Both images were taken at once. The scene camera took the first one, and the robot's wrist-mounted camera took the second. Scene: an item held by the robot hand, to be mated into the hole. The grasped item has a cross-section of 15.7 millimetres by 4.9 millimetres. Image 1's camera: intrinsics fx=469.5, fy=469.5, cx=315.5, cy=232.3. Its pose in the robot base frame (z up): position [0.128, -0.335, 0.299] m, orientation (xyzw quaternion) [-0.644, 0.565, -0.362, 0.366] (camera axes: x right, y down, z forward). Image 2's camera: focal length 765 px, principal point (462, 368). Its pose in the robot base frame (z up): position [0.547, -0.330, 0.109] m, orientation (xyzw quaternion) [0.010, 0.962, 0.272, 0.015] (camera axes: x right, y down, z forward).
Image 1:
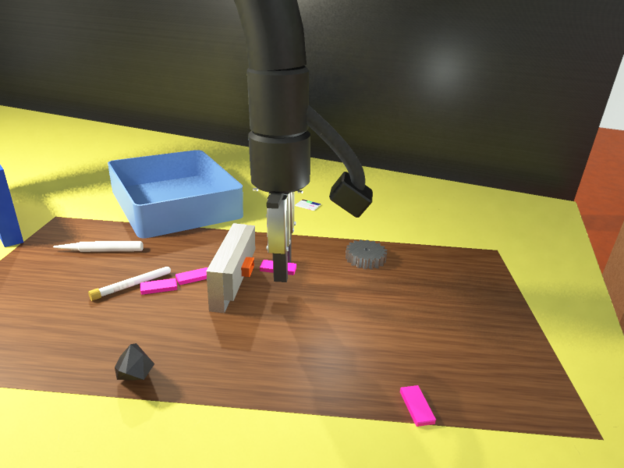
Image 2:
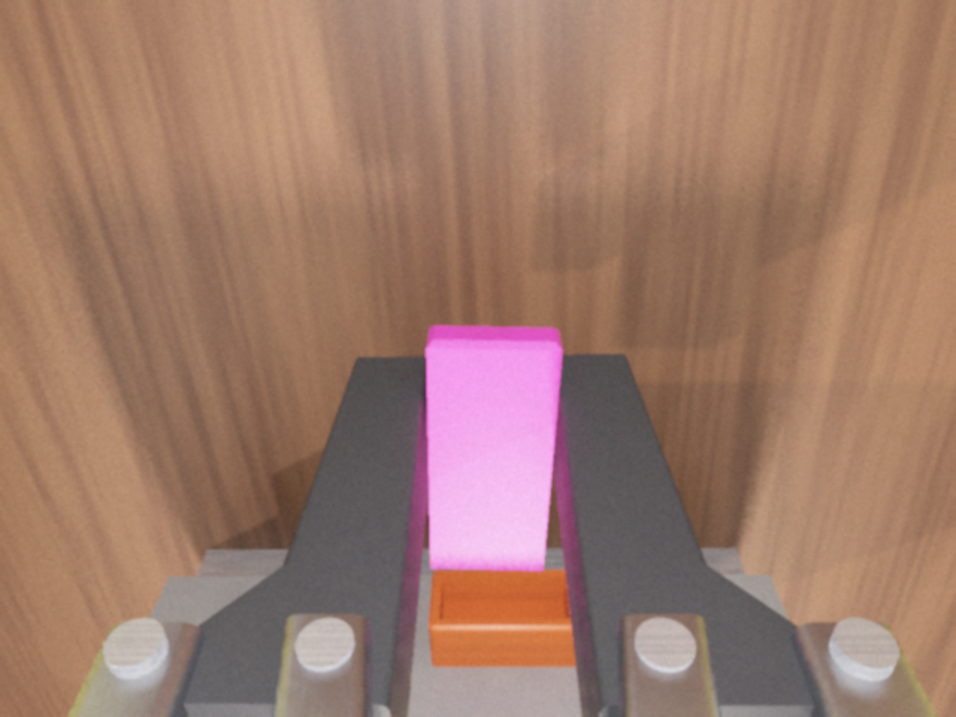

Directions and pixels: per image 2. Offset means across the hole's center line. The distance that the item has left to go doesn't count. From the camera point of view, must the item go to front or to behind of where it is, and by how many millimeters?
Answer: To behind, 1.9 mm
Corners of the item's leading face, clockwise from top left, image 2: (437, 550), (535, 553), (536, 570), (436, 567)
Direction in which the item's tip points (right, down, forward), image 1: [-0.99, -0.11, 0.09]

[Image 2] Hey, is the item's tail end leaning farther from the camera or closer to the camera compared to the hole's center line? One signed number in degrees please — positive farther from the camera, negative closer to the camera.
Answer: 0
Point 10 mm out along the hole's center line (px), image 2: (503, 548)

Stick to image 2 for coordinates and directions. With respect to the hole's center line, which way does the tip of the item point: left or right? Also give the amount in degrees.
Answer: 2 degrees left
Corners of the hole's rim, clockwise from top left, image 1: (253, 259), (253, 265), (249, 275), (249, 268)
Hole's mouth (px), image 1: (251, 267)
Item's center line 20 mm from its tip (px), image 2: (490, 448)
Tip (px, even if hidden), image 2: (486, 560)
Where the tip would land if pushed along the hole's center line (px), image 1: (252, 264)
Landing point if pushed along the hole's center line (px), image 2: (487, 606)
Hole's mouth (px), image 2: (503, 596)
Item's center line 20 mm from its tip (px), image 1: (279, 267)
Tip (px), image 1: (261, 265)
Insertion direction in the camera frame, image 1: [-0.99, -0.09, 0.06]
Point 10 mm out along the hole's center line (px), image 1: (261, 268)

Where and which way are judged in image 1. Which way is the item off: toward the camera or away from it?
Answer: Away from the camera, 1.1 mm.

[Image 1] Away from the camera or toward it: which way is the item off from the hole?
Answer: away
